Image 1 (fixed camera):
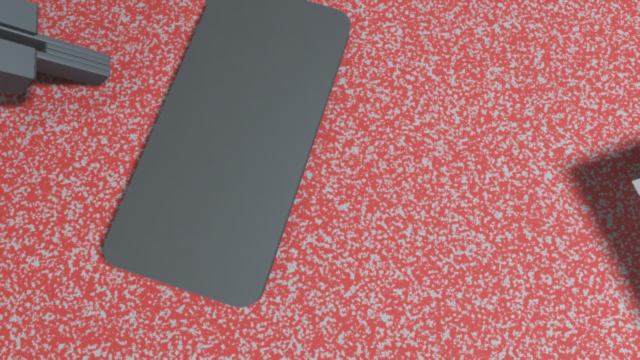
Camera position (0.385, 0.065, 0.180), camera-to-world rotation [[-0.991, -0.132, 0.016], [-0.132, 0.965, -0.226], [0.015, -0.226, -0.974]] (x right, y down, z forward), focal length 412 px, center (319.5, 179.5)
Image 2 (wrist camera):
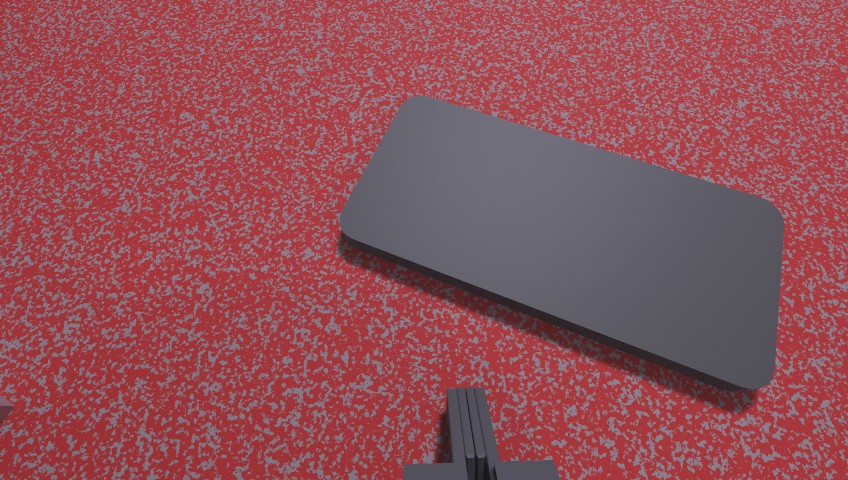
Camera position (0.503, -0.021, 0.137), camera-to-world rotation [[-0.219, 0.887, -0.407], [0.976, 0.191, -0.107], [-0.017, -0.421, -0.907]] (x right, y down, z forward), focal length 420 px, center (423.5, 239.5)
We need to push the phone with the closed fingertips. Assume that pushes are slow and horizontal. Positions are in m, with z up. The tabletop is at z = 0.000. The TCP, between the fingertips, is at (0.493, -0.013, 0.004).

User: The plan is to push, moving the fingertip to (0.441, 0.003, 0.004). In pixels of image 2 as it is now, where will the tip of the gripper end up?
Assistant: (538, 256)

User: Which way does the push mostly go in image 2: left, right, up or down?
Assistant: up

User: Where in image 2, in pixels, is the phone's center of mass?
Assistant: (555, 223)

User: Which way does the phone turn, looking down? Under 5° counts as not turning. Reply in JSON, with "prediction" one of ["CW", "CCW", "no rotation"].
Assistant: {"prediction": "no rotation"}
